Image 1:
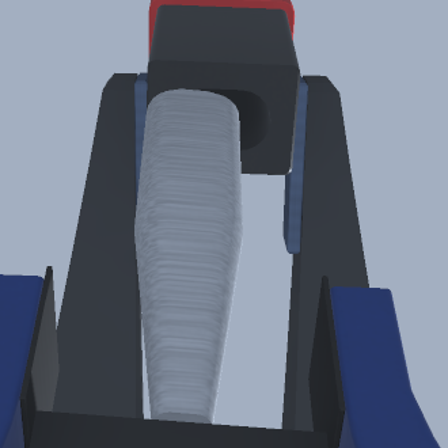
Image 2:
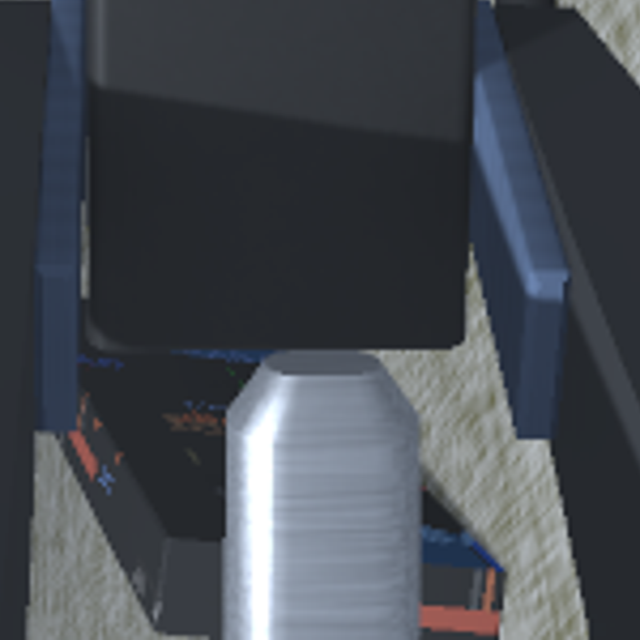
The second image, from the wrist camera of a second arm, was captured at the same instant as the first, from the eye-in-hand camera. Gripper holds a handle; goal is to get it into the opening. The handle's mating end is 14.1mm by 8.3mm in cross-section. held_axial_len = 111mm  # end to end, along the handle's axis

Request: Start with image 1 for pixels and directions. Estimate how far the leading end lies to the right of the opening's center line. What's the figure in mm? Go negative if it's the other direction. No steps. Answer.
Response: -4.5
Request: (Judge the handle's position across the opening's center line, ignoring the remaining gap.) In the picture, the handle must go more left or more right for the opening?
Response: More right
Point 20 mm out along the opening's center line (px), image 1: (222,166)
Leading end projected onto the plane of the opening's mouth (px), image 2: (325,244)
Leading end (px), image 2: (322,362)
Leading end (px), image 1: (193,104)
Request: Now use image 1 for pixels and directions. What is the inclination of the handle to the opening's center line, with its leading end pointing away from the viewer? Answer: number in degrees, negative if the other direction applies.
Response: -8.7
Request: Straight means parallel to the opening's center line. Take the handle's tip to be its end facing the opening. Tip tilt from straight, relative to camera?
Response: 8.7° toward the camera.
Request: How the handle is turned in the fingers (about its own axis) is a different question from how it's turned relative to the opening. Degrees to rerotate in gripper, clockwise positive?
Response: -3.3°
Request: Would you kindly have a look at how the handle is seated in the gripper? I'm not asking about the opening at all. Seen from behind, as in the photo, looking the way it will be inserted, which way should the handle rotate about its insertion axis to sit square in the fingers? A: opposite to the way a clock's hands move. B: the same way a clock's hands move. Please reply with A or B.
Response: A
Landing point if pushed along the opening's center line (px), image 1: (194,86)
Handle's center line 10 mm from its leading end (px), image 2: (322,499)
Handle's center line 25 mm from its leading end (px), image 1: (190,191)
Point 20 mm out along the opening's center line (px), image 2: (262,544)
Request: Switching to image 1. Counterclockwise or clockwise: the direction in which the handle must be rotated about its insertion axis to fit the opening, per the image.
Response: counterclockwise
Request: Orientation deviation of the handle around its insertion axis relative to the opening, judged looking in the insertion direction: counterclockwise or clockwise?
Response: clockwise
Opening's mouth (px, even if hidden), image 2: (266,282)
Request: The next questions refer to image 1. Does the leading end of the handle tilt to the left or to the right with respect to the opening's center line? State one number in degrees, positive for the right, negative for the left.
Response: 0.1
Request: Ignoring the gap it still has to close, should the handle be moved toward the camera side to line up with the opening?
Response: No
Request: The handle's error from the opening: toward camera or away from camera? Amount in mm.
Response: Toward camera, 5.7 mm.
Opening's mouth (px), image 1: (221,120)
